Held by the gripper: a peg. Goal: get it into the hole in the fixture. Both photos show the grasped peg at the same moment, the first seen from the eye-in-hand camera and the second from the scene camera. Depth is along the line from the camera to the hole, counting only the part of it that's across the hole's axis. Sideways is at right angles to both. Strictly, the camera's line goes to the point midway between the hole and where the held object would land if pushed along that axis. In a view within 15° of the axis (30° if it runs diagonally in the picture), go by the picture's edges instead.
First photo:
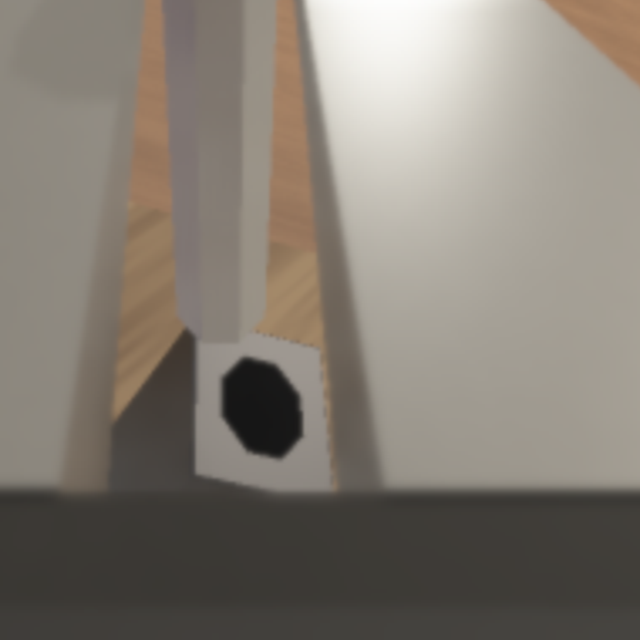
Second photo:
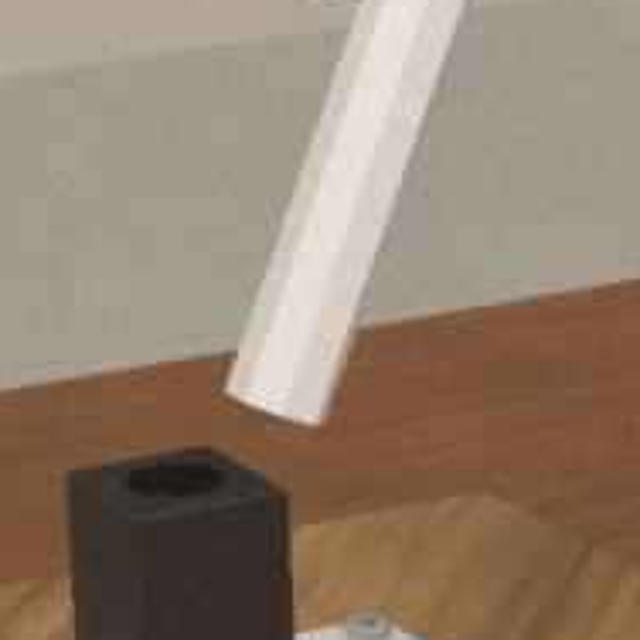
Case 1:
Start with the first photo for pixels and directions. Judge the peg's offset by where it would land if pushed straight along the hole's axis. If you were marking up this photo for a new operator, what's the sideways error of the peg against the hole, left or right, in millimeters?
Left, 11.6 mm

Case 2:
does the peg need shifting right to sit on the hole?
yes

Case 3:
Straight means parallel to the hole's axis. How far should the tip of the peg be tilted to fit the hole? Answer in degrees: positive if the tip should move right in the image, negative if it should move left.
-18.7°
